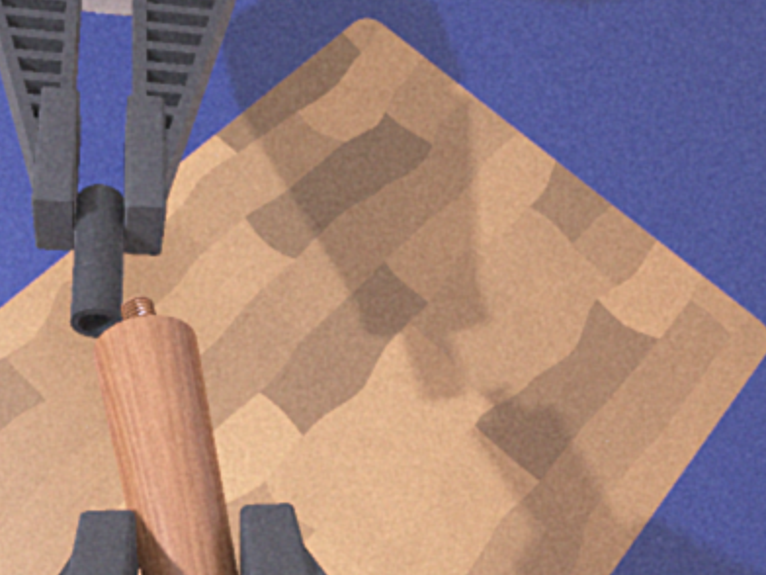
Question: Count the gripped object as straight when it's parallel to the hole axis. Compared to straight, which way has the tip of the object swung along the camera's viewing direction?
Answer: Away from the camera

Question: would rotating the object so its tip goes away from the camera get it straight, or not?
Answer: no

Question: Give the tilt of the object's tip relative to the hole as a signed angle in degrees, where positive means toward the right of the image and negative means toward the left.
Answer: -9°

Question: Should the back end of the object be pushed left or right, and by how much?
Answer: Left, 9°

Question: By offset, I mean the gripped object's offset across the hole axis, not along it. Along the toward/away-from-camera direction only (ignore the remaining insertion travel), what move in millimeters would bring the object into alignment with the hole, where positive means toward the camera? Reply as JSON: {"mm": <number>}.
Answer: {"mm": -9.0}

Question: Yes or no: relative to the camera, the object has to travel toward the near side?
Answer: No

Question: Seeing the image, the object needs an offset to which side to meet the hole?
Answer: The left

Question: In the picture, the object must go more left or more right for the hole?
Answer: More left
